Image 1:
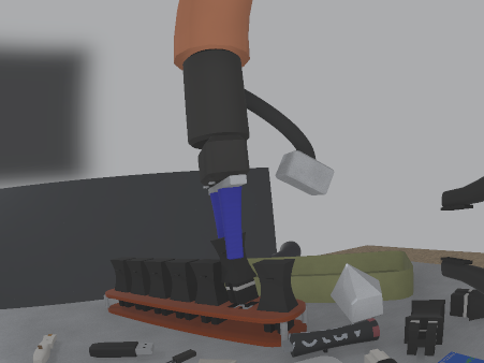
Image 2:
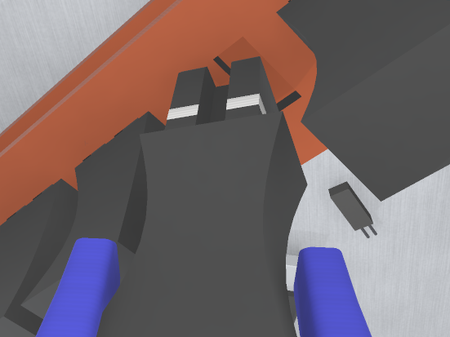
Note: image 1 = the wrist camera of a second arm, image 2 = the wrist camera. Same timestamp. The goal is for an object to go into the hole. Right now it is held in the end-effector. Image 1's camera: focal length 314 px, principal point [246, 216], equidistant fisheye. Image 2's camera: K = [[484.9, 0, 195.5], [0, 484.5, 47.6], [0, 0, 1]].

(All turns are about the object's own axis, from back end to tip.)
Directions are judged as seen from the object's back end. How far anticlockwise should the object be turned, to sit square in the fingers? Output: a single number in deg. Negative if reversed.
-19.7
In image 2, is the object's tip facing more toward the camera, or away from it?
away
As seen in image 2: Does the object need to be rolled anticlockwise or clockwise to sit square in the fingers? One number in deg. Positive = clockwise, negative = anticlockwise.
19.7
